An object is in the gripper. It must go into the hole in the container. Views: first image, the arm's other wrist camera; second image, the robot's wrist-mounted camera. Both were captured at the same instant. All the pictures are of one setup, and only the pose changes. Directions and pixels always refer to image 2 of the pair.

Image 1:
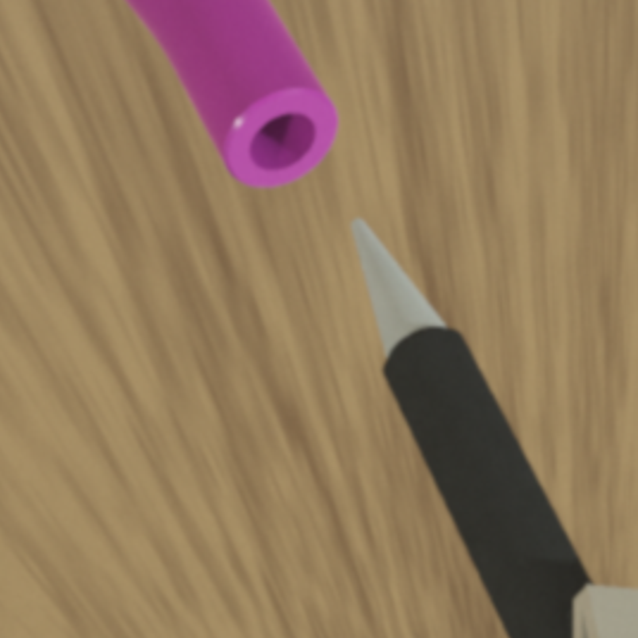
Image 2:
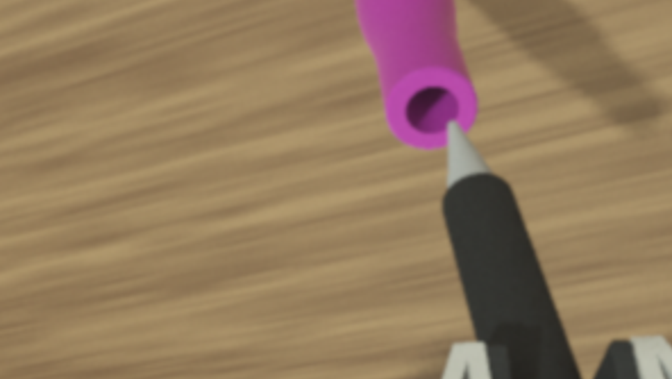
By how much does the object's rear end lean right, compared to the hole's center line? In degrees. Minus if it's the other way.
1
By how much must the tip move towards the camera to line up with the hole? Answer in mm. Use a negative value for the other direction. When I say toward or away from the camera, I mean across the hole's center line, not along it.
-3
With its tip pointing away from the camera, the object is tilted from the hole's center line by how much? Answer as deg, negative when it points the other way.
-3
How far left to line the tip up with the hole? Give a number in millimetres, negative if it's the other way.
2
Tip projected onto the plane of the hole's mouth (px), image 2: (441, 86)

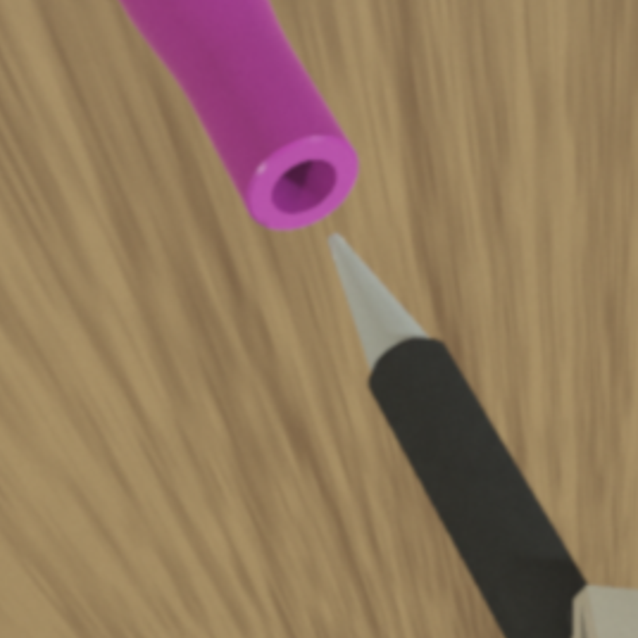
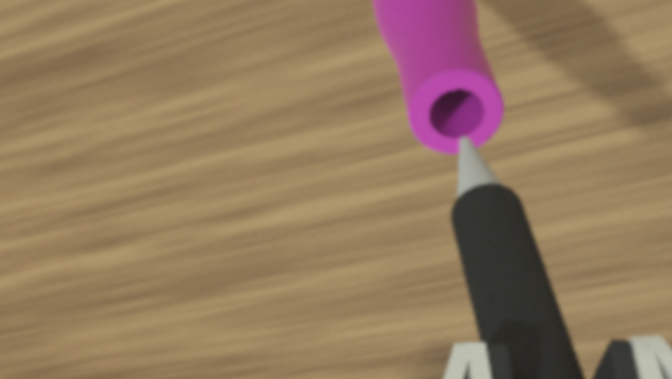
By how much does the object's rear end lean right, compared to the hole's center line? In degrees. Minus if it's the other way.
0
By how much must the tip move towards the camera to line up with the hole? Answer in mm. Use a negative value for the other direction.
0
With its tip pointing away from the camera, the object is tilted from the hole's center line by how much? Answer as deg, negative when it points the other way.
0
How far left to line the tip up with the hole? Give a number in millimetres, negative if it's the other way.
0
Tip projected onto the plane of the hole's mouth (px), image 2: (456, 113)
